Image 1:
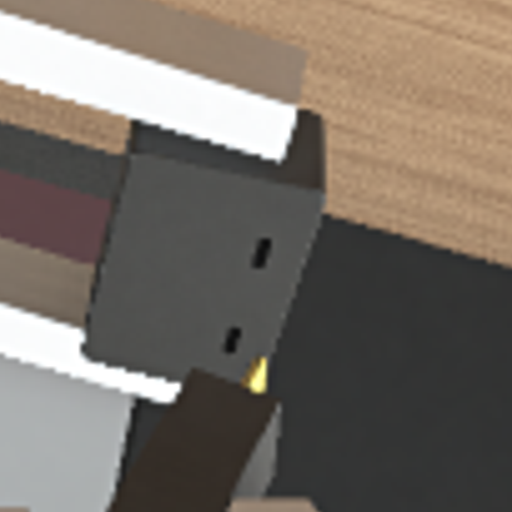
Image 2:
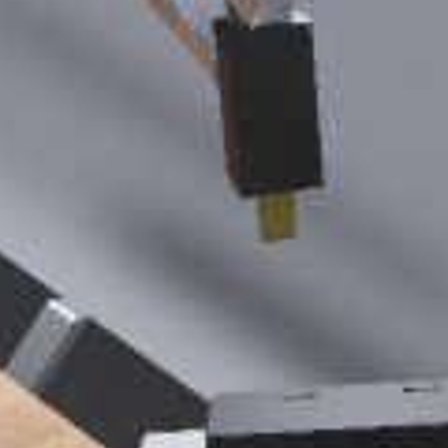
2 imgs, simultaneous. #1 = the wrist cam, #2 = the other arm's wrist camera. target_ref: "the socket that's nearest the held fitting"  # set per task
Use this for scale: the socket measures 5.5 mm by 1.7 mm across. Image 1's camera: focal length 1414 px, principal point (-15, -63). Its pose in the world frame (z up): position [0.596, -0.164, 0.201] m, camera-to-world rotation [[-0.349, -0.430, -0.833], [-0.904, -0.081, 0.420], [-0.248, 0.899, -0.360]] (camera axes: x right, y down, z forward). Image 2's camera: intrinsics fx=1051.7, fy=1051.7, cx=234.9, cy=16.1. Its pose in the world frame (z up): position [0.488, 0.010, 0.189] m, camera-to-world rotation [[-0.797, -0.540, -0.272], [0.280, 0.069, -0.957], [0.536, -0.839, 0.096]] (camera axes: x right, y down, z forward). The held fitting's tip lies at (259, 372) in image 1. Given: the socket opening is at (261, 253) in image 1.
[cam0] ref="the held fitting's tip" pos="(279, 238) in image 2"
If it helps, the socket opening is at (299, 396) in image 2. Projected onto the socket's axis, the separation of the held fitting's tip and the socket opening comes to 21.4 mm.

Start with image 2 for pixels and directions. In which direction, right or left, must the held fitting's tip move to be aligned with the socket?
Right
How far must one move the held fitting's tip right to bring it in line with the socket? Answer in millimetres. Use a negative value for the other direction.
1
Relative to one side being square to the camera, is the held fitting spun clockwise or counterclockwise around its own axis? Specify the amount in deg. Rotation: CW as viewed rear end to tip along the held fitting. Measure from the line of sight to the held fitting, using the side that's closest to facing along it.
Can't tell exactly from this view: somewhere between 2° counterclockwise and 48° counterclockwise. I'd look again from closer, or from another side.
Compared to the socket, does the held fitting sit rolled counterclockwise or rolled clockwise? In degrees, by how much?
Unclear from this view: somewhere between 13° clockwise and 16° counterclockwise. I'd look again from closer, or from another side.
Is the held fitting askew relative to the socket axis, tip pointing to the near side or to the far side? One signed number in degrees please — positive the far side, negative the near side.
19
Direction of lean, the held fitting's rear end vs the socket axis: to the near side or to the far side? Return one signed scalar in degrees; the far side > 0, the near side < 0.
-19
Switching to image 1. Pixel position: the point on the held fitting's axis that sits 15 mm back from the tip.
(211, 460)
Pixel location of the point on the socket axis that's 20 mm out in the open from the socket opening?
(257, 372)
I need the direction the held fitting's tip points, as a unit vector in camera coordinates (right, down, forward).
[0.49, -0.39, 0.78]
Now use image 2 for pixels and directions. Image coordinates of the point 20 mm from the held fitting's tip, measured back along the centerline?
(267, 101)
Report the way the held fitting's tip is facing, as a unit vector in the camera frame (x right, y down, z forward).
[0.09, 0.98, 0.19]
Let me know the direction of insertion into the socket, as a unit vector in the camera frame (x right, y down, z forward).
[0.06, 0.99, -0.15]
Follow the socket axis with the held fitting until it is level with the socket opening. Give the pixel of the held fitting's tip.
(289, 397)
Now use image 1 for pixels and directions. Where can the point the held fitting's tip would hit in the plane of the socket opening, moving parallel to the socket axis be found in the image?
(263, 245)
